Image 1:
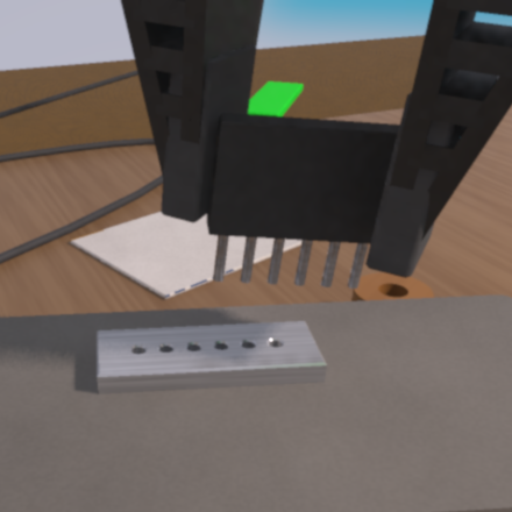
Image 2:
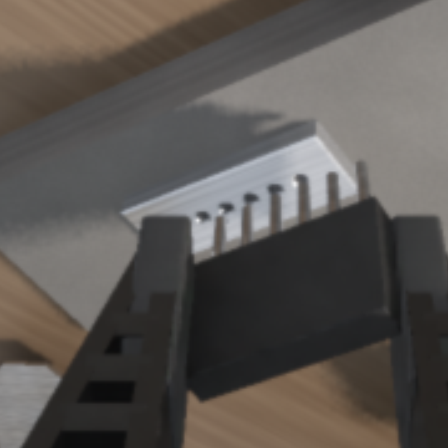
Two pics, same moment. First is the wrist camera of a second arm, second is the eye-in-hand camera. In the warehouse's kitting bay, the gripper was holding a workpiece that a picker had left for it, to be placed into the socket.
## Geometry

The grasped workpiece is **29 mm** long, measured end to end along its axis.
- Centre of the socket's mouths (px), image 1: [207, 346]
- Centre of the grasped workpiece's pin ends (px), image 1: [285, 282]
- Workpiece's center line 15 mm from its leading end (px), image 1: [299, 206]
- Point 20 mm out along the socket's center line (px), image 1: [210, 246]
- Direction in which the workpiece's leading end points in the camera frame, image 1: [-0.07, 0.84, 0.54]
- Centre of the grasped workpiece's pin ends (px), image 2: [289, 192]
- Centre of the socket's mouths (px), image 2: [238, 203]
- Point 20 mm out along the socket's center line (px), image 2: [224, 304]
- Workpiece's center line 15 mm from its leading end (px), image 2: [289, 269]
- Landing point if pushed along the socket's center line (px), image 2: [293, 151]
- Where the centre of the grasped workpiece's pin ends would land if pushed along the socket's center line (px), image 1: [281, 323]
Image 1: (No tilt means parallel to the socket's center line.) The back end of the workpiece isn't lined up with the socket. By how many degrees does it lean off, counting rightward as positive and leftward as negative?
+4°
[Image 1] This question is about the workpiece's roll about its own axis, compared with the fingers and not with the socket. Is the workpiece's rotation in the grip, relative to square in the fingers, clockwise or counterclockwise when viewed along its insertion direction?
Counterclockwise
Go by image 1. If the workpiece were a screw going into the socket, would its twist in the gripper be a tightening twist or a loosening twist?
It would be a loosening twist of 28 degrees.
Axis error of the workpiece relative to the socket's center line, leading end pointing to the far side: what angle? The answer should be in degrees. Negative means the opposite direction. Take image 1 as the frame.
-1
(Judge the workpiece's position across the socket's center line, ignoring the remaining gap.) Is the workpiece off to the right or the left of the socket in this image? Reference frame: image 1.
The right
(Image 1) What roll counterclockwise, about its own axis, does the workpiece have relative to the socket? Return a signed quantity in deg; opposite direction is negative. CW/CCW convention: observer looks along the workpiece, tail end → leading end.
-3
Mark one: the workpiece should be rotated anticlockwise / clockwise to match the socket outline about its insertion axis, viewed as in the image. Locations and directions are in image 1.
anticlockwise
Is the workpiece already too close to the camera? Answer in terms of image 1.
No
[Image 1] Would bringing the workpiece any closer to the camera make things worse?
No
